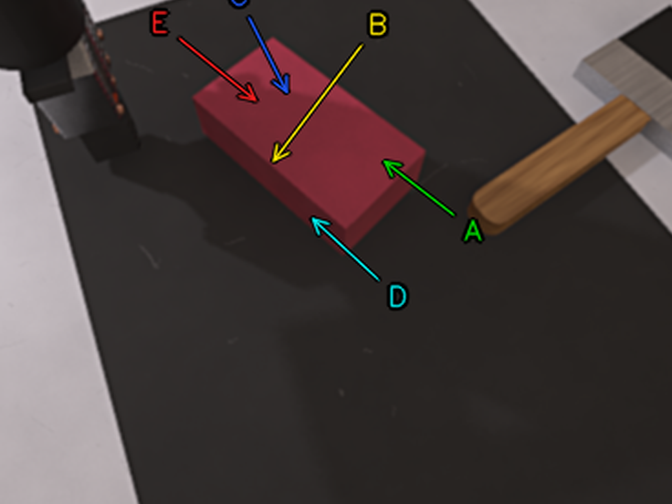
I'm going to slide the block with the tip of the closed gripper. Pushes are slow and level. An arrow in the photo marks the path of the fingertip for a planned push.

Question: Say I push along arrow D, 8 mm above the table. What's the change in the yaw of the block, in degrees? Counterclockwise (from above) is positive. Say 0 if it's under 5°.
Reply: -14
